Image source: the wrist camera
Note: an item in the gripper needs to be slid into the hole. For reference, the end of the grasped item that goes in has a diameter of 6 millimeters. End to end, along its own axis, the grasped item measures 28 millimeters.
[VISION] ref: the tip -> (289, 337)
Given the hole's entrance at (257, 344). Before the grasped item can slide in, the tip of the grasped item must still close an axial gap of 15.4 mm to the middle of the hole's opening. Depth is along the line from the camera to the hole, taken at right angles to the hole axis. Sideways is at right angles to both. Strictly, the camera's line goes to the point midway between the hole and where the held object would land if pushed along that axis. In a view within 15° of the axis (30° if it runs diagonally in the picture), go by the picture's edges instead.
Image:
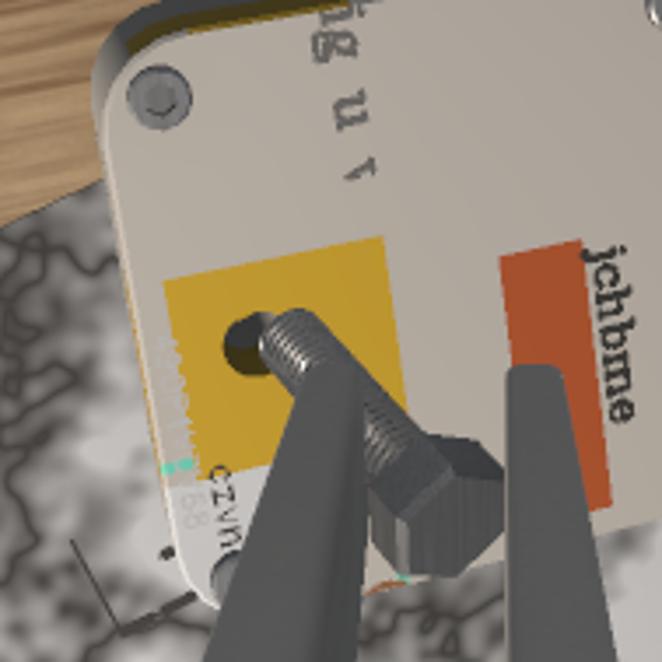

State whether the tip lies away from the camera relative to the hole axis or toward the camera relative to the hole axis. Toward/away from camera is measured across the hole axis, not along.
toward
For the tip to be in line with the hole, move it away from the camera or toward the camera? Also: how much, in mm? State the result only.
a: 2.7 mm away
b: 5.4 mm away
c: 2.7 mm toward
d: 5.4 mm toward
b
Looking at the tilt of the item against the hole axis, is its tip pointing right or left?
left
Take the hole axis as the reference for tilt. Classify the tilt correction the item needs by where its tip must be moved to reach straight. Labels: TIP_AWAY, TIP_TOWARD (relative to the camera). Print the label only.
TIP_AWAY
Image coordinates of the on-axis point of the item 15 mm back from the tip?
(373, 432)
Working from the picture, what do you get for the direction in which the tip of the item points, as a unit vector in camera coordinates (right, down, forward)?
[-0.53, -0.37, 0.76]
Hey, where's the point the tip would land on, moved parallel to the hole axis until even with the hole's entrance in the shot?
(261, 282)
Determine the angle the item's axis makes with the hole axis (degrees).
21°
